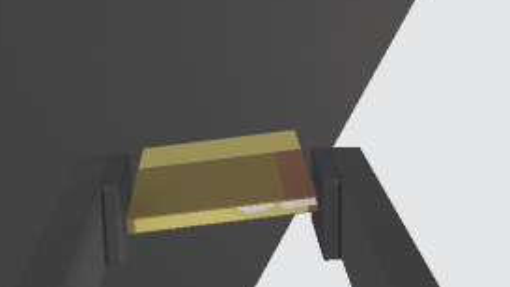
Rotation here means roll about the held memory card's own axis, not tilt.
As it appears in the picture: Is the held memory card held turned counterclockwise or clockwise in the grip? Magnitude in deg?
Counterclockwise, 6°

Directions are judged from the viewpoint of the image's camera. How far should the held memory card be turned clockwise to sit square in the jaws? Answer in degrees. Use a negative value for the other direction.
6

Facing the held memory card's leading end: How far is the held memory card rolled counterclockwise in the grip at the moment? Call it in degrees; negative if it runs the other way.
-6

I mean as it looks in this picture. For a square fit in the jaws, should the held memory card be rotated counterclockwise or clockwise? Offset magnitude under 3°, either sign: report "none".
Clockwise
